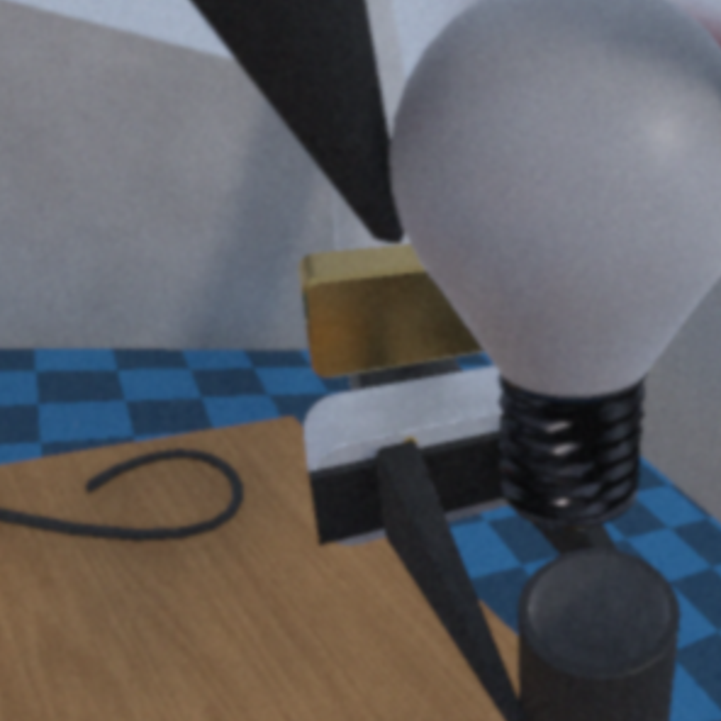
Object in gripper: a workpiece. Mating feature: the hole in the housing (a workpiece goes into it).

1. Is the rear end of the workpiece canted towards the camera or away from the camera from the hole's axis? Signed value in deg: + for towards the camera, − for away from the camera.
-2

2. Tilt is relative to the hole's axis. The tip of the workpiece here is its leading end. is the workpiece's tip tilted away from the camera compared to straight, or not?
no

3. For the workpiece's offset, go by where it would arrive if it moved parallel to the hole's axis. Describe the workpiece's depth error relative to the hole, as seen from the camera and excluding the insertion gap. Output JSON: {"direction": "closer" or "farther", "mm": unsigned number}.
{"direction": "farther", "mm": 4}

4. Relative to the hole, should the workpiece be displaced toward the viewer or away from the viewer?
Toward the viewer
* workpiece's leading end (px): (570, 488)
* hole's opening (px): (599, 605)

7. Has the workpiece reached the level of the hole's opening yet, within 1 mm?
no
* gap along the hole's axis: 24 mm
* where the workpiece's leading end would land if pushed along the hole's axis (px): (568, 587)
